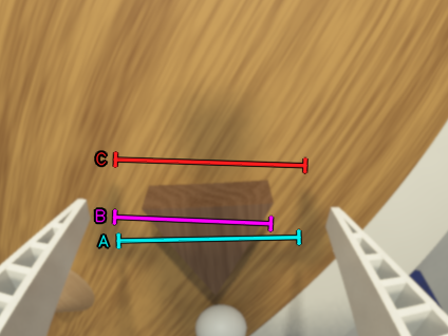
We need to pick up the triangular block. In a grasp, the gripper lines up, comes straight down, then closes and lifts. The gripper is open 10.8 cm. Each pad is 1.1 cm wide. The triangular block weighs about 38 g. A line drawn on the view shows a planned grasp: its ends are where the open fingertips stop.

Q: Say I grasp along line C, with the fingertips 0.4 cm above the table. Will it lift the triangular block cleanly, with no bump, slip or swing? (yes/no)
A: no
